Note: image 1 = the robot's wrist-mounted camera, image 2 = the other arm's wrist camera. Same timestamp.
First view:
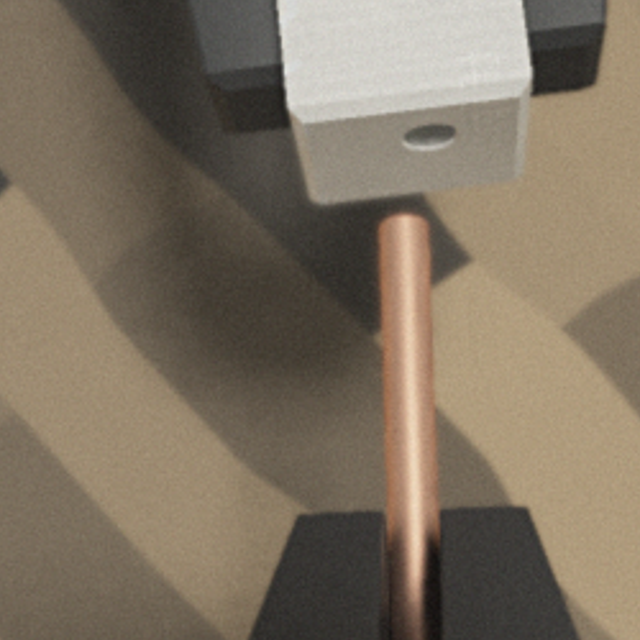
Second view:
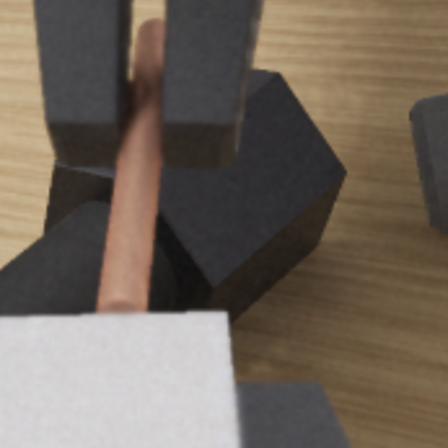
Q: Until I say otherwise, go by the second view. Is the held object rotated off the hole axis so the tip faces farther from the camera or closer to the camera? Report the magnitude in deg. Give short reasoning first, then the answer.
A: Tip at (120, 316)
50 mm back along its center line: (154, 42)
If it were straight, that would be at (119, 42)
The difference has a component of 1.3 px closer to the camera
At about 8.56 px/mm, that's 1.3 / 8.56 = 0.2 mm
Its back end leans asin(0.2 / 50) = 0° that way
So: 0 deg
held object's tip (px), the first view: (403, 221)
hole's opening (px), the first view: (430, 137)
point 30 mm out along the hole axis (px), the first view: (471, 486)
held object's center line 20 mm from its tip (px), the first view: (411, 458)
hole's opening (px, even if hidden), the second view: (83, 373)
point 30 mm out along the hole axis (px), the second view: (88, 179)
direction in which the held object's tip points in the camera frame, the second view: [-0.12, 0.64, -0.76]
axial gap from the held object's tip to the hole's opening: 7.3 mm
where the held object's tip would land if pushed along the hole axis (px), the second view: (121, 369)
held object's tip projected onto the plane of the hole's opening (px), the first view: (394, 140)
